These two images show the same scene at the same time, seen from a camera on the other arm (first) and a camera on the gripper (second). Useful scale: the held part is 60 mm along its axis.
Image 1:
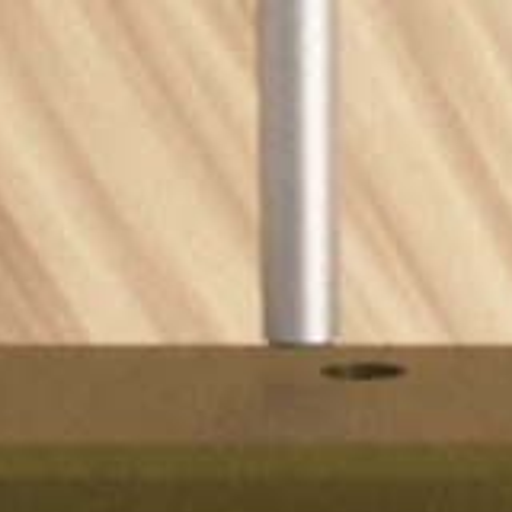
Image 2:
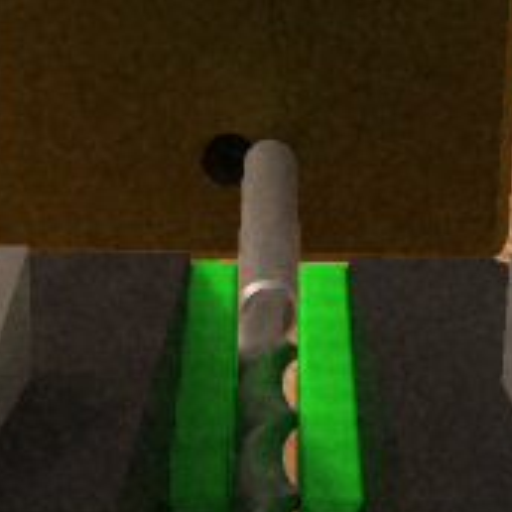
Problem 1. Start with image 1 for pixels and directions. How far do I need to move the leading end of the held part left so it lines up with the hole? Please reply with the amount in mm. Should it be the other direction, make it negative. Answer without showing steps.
-2.5
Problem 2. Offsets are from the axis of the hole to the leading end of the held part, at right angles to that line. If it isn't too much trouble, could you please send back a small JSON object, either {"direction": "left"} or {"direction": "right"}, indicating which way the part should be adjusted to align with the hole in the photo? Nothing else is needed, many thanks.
{"direction": "right"}
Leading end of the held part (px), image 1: [300, 342]
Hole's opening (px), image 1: [363, 371]
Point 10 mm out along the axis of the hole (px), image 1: [364, 115]
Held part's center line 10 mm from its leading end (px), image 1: [298, 85]
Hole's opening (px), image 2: [229, 159]
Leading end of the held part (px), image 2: [270, 163]
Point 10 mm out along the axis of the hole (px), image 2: [225, 209]
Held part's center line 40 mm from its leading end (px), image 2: [266, 413]
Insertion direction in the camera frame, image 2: [0.01, -0.37, 0.93]
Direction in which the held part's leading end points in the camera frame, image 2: [0.01, -0.35, 0.94]
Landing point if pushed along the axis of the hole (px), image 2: [270, 158]
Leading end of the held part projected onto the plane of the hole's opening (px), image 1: [300, 372]
